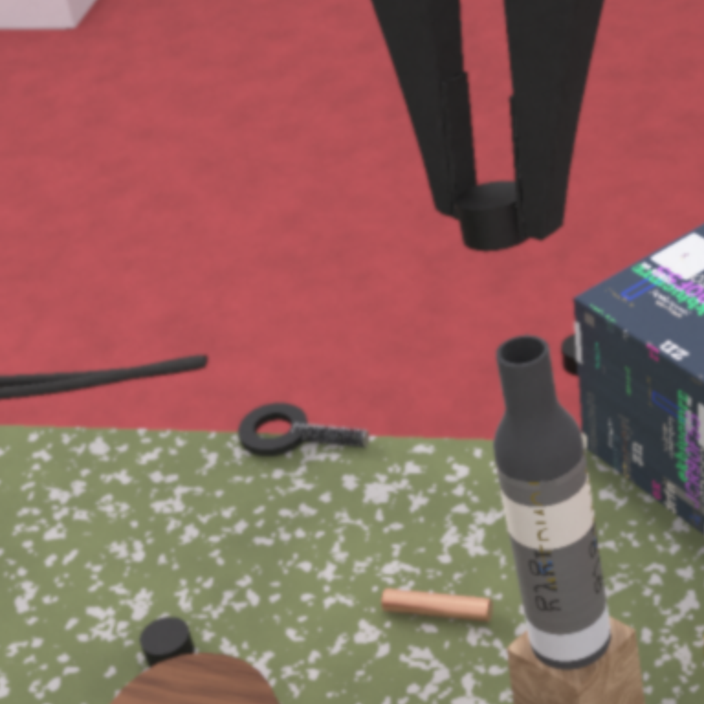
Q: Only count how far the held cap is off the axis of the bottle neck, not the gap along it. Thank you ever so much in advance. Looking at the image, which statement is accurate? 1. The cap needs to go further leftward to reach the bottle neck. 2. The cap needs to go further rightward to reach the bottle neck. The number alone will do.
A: 2
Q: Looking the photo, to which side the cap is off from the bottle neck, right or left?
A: Left
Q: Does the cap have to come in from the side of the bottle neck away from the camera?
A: Yes
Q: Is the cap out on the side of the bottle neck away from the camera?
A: Yes
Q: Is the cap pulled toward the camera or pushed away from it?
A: pushed
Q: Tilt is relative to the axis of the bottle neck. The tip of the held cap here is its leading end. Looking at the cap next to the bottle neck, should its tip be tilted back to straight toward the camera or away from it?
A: Its tip should be tilted back away from the camera.
